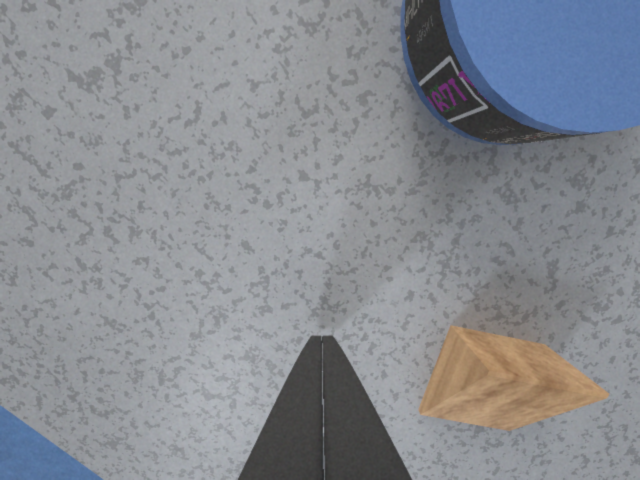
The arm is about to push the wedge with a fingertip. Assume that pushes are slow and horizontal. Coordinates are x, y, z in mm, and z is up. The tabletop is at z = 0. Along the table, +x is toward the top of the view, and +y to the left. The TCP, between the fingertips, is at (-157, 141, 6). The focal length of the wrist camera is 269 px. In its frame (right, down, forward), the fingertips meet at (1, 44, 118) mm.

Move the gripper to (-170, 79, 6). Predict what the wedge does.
It slides along with almost no turn.

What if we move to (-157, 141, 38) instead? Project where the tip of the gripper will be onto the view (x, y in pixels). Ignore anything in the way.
(323, 402)
